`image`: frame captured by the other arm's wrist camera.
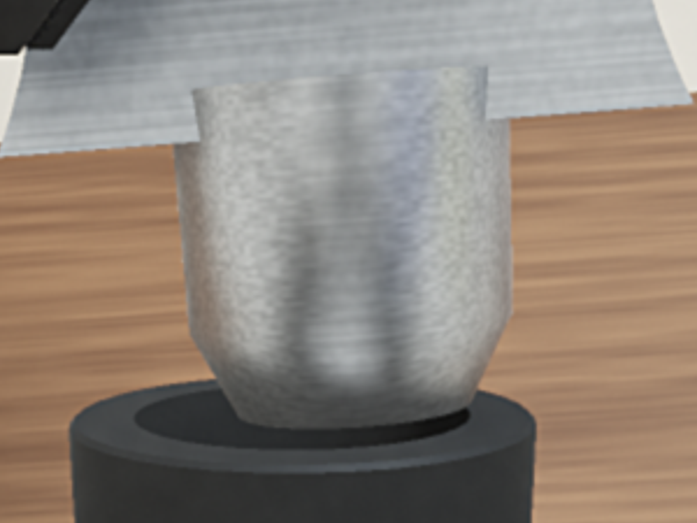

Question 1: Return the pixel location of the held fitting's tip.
[354, 406]

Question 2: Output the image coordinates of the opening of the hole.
[301, 413]

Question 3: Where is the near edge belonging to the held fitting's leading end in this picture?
[356, 427]

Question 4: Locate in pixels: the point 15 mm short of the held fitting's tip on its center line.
[342, 178]

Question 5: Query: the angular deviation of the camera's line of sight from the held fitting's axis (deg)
81

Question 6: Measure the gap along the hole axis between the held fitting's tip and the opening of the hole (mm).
0.7

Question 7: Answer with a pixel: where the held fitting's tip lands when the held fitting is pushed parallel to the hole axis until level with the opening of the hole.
[354, 416]

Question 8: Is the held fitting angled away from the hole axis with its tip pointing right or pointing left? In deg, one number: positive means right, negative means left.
+3

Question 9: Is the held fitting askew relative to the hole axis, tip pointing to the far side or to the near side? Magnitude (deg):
2 degrees to the near side

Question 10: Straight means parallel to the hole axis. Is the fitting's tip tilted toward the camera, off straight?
Yes.

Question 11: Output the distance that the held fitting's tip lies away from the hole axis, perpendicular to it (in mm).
3.8
